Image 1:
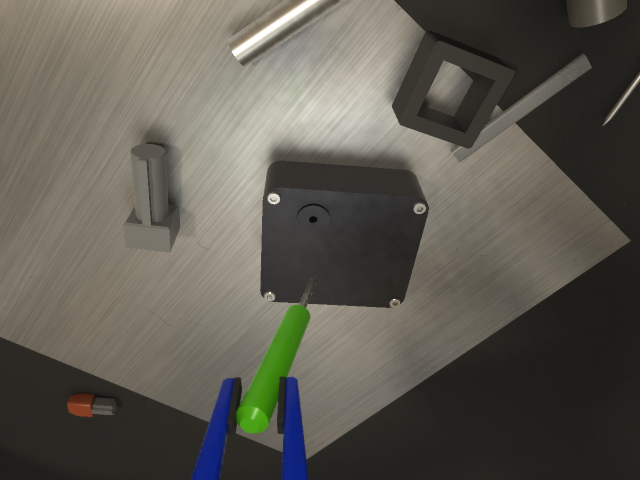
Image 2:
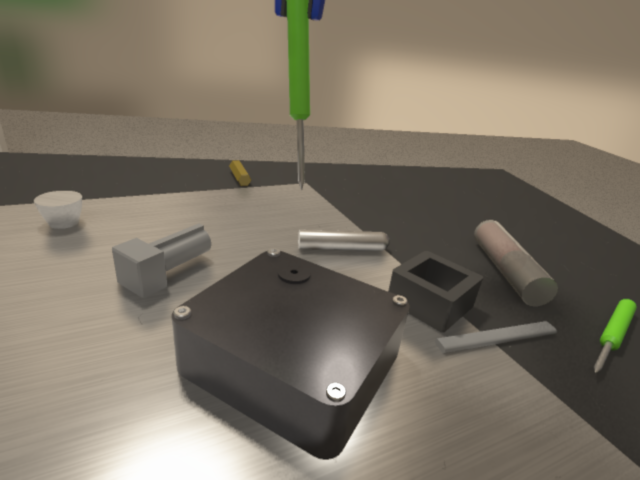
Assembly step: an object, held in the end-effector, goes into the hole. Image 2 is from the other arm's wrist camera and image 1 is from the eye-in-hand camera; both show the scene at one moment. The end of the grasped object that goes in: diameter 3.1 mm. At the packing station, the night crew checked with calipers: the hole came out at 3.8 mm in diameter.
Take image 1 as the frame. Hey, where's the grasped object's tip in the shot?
(316, 275)

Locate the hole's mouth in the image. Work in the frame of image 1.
(313, 219)

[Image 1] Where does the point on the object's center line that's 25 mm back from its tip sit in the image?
(302, 305)

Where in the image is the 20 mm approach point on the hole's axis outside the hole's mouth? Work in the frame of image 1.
(313, 243)

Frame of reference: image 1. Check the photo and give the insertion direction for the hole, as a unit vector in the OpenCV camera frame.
[-0.03, -0.58, 0.81]

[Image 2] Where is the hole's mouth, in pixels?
(294, 271)

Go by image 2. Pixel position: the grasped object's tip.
(301, 190)

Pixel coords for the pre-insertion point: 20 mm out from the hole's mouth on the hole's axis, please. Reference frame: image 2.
(297, 236)

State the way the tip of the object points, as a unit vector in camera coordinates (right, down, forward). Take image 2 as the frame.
[0.01, 0.98, 0.18]

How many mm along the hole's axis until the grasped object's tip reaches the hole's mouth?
43 mm

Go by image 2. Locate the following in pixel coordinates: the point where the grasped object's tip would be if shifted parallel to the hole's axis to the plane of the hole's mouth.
(295, 271)

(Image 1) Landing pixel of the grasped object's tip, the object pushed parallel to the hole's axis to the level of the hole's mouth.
(314, 219)

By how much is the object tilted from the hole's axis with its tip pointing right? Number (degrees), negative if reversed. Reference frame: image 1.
+12.2

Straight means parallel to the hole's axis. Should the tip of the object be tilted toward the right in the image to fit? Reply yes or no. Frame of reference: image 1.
no

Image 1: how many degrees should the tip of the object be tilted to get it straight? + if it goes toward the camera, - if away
+13.7°

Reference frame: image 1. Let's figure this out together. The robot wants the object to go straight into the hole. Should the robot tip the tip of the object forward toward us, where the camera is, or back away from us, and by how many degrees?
Forward toward us, 13.7 degrees.

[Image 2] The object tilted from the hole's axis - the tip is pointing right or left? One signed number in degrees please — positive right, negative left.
+5.6

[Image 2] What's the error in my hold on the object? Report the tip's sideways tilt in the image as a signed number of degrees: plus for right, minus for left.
5.6°
